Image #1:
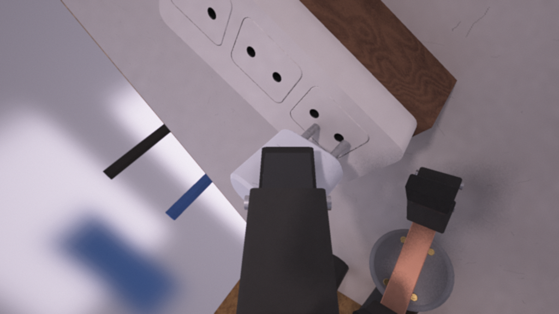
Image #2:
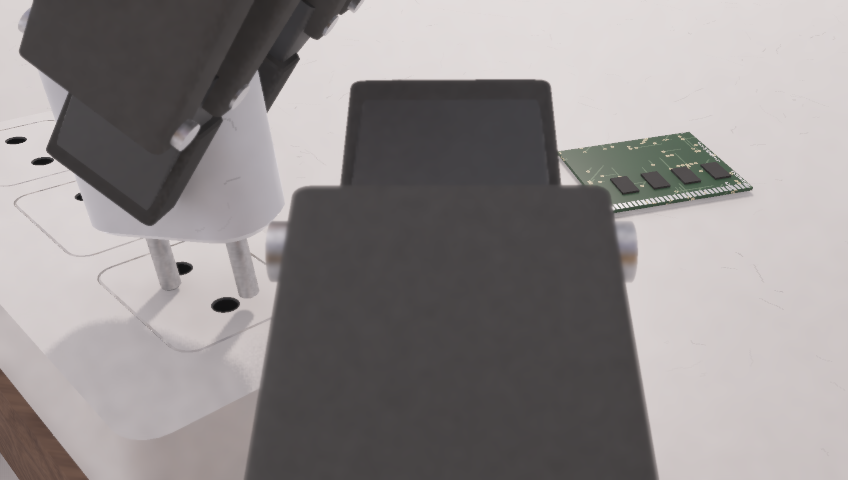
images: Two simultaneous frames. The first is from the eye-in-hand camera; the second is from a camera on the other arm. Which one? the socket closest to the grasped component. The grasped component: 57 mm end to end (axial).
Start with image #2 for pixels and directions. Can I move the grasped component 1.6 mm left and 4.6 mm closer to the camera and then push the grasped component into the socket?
No. That move goes the wrong way. Tilt the grasped component's back end 8.0 deg right, pivoting on its tip. Twist it 28.8 deg clockwise, as seen from its back end. Shift the grasped component 1.6 mm left and 4.6 mm farther from the camera. Then slide it straight in.
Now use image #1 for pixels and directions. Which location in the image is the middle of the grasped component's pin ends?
(330, 134)
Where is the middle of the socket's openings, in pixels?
(326, 125)
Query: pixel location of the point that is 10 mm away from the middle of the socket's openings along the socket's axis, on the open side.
(317, 136)
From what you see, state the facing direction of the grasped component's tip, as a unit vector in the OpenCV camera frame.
[0.66, -0.61, 0.44]
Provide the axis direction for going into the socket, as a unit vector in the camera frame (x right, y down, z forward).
[0.56, -0.64, 0.53]
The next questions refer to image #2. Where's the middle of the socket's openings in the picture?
(201, 286)
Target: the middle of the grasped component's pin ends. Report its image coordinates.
(210, 290)
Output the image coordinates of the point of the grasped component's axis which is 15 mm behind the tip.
(193, 229)
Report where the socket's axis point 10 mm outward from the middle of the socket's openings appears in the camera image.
(197, 246)
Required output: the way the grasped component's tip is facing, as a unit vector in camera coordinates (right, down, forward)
[0.10, 0.86, 0.51]
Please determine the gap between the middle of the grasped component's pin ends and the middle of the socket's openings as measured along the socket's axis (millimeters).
1.6
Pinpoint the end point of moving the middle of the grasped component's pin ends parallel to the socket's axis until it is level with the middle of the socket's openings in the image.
(210, 296)
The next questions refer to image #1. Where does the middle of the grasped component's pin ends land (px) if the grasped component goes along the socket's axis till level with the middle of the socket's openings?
(332, 132)
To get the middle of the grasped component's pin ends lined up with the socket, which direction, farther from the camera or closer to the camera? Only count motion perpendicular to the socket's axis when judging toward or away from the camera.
Closer
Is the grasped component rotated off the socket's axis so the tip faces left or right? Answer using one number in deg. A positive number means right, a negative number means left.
6.0
